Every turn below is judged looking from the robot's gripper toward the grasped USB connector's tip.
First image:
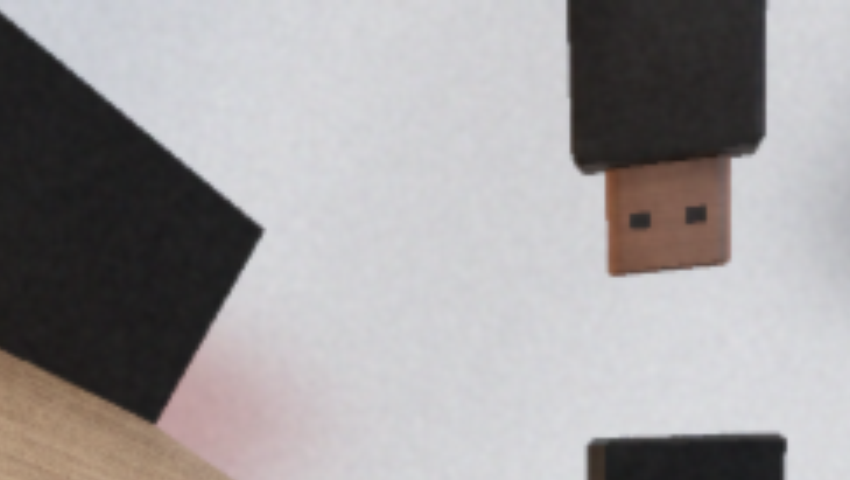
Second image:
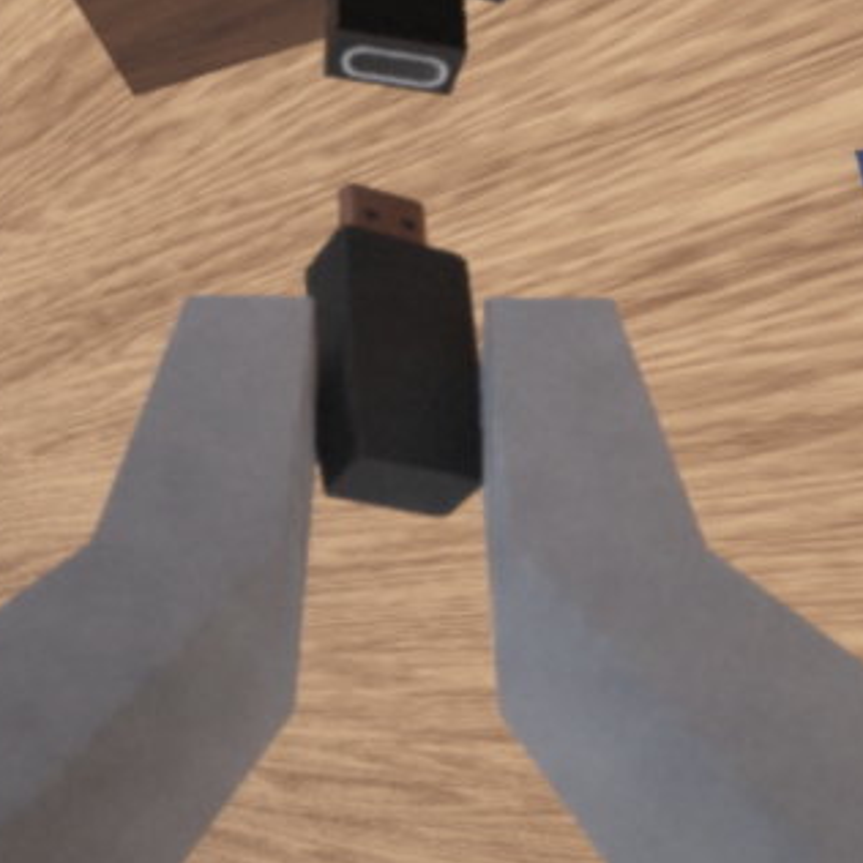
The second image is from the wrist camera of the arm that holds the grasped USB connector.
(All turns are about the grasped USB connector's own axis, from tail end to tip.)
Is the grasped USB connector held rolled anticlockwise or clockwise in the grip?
clockwise
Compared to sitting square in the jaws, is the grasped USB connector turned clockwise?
yes
